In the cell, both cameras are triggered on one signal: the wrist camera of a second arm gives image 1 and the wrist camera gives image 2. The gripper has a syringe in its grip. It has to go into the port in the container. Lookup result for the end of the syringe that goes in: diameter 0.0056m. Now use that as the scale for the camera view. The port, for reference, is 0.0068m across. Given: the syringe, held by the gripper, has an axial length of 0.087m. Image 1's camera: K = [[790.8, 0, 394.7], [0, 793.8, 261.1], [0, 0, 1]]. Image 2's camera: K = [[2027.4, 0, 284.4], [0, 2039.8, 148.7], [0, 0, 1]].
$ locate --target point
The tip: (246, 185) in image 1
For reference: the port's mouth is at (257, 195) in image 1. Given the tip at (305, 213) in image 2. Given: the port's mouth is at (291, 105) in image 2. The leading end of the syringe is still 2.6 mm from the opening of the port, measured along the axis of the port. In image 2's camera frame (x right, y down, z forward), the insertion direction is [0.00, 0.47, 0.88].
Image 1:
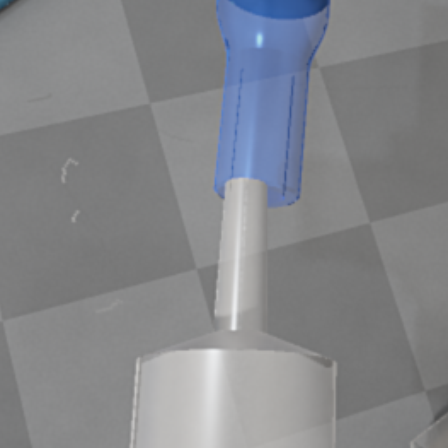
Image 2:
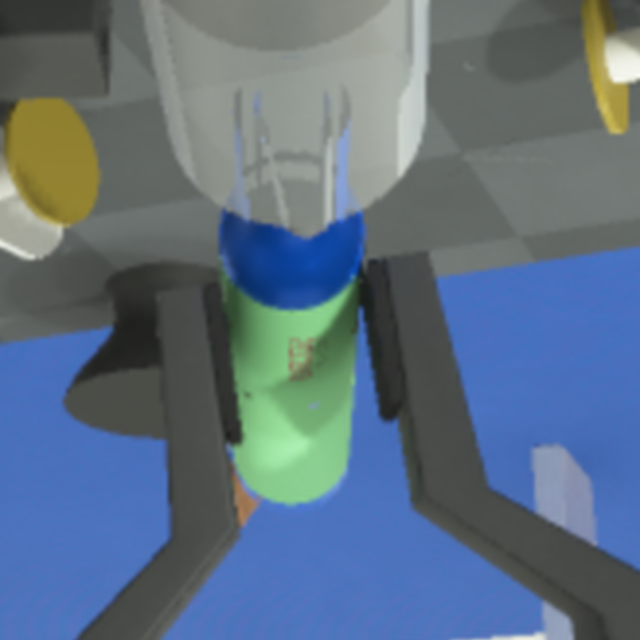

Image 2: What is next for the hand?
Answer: Swing the syringe's back end 3° to the right, pivoting on its tip. Shift the syringe 1.3 mm to the left and 12.1 mm further from the camera. Then guide it straight in.
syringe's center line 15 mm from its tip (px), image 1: (240, 320)
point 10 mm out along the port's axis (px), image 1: (250, 273)
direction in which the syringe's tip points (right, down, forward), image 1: [-0.01, -0.97, 0.25]
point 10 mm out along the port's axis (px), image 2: (292, 48)
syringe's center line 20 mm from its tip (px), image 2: (295, 105)
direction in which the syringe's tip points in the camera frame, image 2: [0.05, 0.45, 0.89]
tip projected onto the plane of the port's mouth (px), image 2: (305, 226)
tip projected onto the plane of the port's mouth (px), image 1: (248, 162)
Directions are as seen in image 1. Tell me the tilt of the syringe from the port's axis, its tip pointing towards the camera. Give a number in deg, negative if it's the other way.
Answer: -2
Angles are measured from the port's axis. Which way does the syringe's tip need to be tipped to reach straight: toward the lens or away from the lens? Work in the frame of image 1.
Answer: Toward the lens, by 2°.
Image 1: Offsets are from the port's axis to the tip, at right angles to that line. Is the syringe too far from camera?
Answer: No
